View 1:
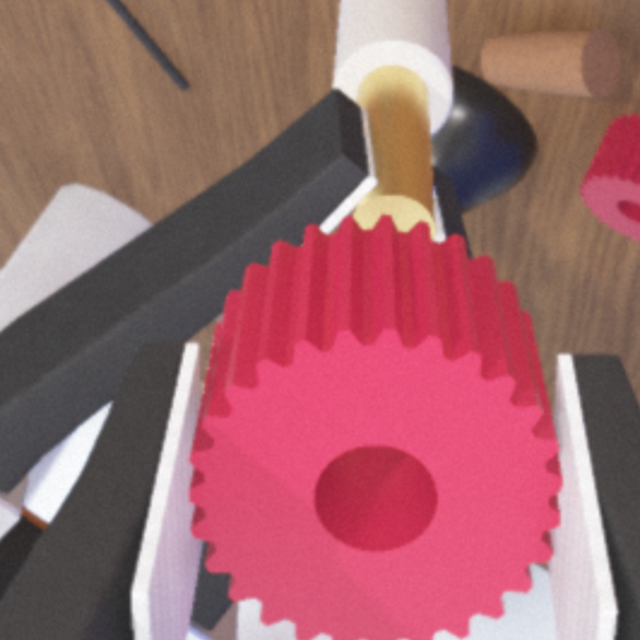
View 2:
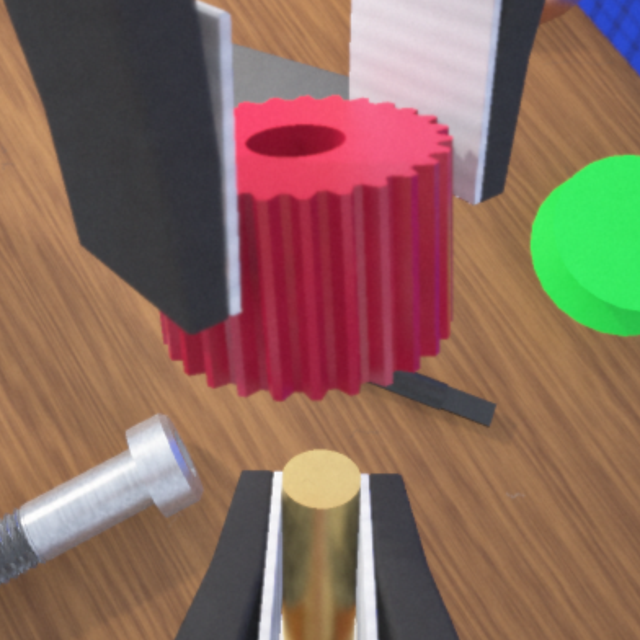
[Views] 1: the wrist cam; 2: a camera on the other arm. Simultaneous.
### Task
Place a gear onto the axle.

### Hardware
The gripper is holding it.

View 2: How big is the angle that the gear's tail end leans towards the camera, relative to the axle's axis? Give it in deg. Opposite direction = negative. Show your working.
Leading end at (307, 317)
20 mm back along its center line: (296, 155)
If it were straight, that would be at (308, 162)
The difference has a component of 8.4 px farther from the camera
At about 4.11 px/mm, that's 8.4 / 4.11 = 2.0 mm
Its tail end leans asin(2.0 / 20) = 6° that way, so its leading end points closer to the camera
Answer: -6
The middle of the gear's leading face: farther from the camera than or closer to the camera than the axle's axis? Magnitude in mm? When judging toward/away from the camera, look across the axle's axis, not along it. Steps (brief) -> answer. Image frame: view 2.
View 2: leading end at (307, 317), axle at (321, 478)
View 1: leading end at (374, 362), axle at (392, 232)
Let g be the gap along the axis, d the offset away from view 2's camera, and s the offset to the right in view 2
s ≈ -2.0 mm
In view 2 it looks 17.7 mm out along the axis: 0.71 g + 0.71 d + 0.01 s = 17.7
In view 1 it looks 13.1 mm out along the axis: 0.55 g - 0.62 d + 0.56 s = 13.1
Solving: g = 25.4 mm, d = -0.4 mm
Answer: 0.4 mm closer
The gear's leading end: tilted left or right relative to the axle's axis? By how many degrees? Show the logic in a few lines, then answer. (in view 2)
Leading end at (307, 317)
20 mm back along its center line: (296, 155)
If it were straight, that would be at (308, 162)
The difference has a component of 12.1 px left
At about 9.37 px/mm, that's 12.1 / 9.37 = 1.3 mm
Its tail end leans asin(1.3 / 20) = 4° that way, so its leading end points right
Answer: 4 degrees right
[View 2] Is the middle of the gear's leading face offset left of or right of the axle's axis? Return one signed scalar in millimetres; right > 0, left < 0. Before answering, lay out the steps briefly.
Leading end at (307, 317), axle at (321, 478)
Gap along the axis ≈ 25.4 mm
Pushed straight on, it lands at (305, 480)
Its miss has a component of 15.4 px left
Scale that way ≈ 7.77 px/mm
Offset = 15.4 / 7.77 = 2.0 mm
Answer: -2.0
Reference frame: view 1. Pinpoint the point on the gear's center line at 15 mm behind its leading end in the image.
(375, 451)
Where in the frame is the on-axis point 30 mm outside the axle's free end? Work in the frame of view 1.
(391, 401)
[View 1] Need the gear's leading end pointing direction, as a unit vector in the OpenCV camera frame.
[0.02, -0.28, 0.96]
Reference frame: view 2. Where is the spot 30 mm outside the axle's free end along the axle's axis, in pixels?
(324, 283)
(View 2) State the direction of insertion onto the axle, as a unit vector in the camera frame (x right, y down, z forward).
[0.00, 0.88, 0.47]
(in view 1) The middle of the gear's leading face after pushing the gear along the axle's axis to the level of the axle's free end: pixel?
(377, 224)
